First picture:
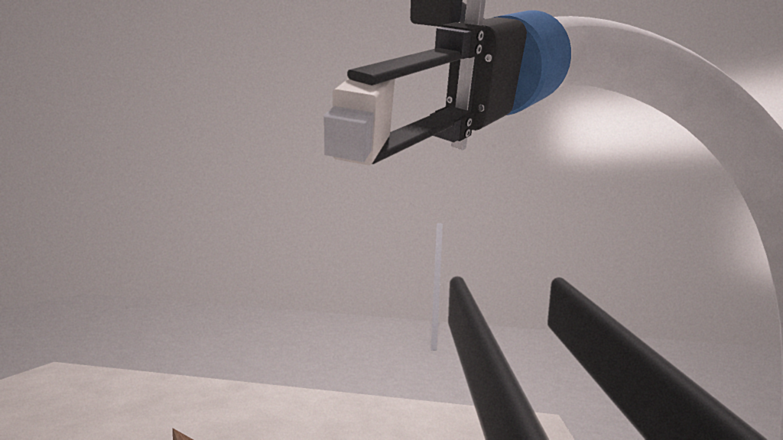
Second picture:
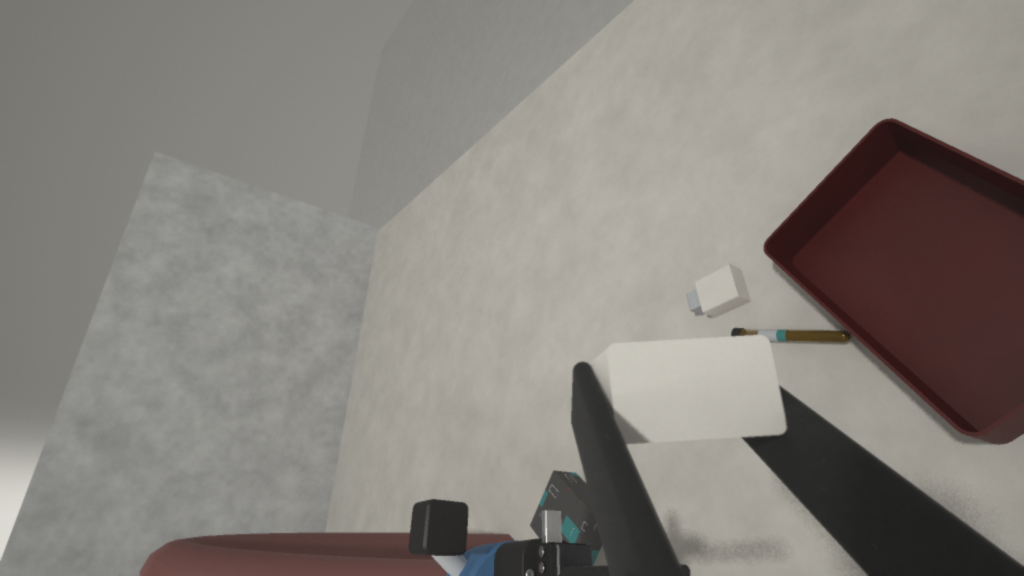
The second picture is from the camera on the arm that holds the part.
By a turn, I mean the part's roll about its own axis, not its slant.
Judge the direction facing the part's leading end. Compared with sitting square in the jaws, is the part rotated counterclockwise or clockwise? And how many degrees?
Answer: 3.9° clockwise
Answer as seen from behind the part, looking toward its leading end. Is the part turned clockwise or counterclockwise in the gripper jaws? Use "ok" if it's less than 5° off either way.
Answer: ok
